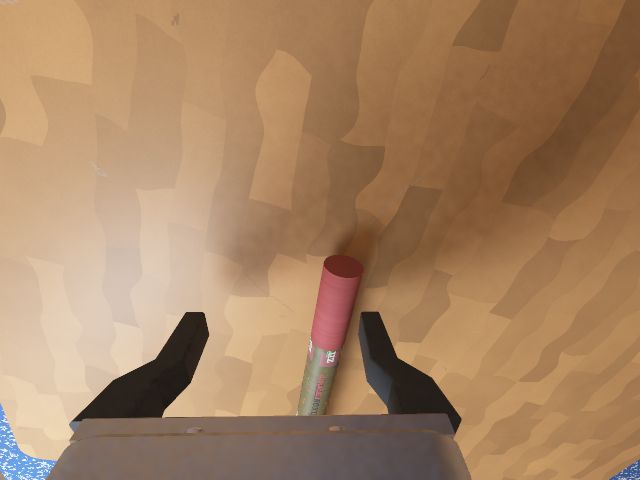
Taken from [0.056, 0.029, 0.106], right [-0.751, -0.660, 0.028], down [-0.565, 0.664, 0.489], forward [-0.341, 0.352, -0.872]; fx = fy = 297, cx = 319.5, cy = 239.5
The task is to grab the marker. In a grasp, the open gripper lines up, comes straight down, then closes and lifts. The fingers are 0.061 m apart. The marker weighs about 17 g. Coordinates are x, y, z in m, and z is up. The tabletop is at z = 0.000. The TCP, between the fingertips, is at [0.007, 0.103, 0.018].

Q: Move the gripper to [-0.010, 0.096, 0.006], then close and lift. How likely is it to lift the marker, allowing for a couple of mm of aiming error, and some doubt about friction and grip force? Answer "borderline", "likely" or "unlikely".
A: borderline
